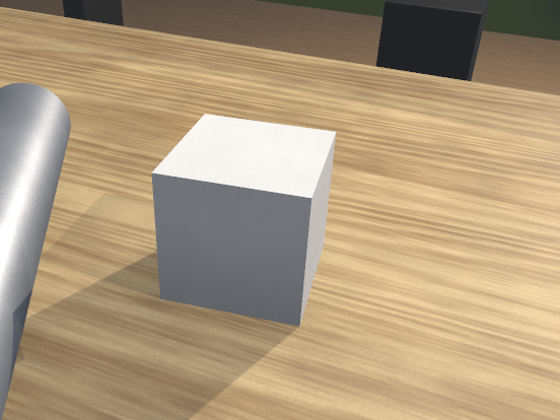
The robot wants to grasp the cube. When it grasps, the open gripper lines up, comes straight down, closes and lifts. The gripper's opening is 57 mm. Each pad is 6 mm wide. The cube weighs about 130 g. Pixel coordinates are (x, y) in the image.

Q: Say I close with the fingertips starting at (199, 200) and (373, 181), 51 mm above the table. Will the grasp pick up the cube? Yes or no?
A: No
